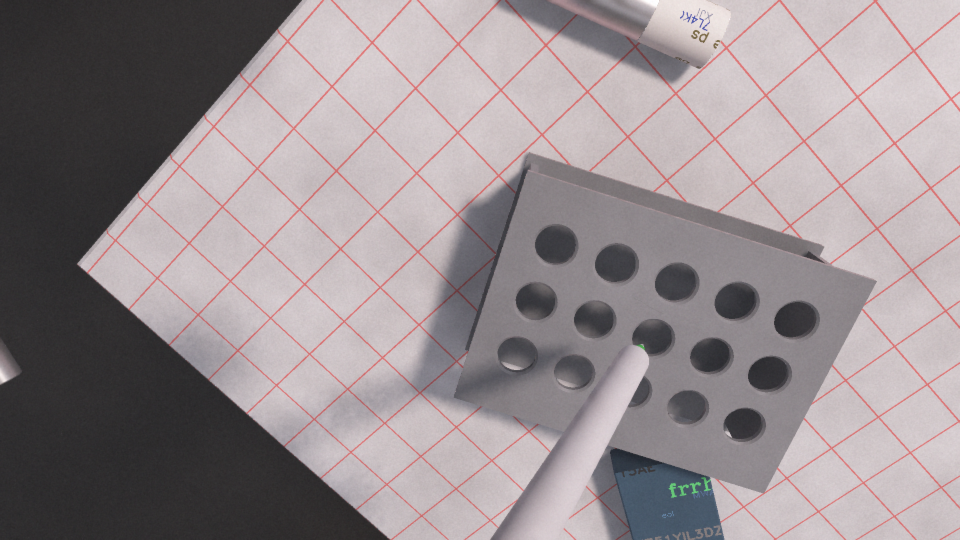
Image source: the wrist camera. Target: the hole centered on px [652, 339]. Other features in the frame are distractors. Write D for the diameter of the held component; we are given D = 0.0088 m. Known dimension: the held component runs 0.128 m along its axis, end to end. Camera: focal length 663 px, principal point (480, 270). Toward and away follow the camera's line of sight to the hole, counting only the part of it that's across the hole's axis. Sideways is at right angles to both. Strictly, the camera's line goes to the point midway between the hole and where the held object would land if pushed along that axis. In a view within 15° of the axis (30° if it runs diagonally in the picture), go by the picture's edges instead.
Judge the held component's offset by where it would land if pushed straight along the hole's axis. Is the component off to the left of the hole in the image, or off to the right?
It's off to the left.
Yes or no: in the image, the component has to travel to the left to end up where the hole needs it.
No
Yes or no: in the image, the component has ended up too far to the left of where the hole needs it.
Yes
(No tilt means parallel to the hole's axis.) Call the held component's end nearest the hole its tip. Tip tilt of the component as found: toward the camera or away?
As found, the tip is tilted 13° away from the camera.
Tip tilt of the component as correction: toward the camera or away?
As correction, the tip should be tilted 13° toward the camera.
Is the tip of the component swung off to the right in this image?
Yes.
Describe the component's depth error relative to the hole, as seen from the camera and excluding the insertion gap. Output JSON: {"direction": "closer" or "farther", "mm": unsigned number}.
{"direction": "closer", "mm": 14.7}
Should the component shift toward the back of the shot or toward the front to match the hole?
Toward the back
